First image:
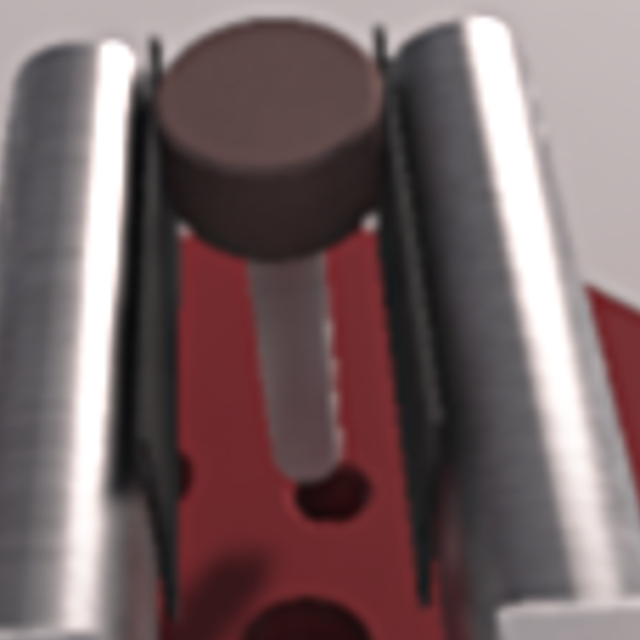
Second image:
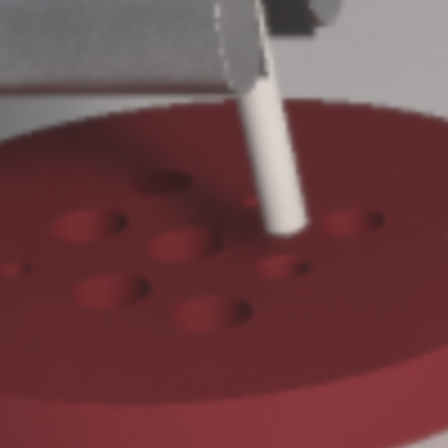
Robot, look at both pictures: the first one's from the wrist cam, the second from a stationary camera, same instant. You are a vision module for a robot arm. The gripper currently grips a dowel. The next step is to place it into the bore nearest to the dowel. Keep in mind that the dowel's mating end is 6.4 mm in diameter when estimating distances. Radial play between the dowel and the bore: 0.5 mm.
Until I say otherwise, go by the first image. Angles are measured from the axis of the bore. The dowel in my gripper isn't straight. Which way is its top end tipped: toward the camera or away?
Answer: Toward the camera.

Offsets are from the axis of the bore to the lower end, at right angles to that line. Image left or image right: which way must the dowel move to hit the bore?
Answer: Image right

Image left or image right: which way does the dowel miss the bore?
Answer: Image left

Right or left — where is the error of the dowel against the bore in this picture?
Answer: Left

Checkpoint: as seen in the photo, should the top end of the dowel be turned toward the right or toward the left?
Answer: right

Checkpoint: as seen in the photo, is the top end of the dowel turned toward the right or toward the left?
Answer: left
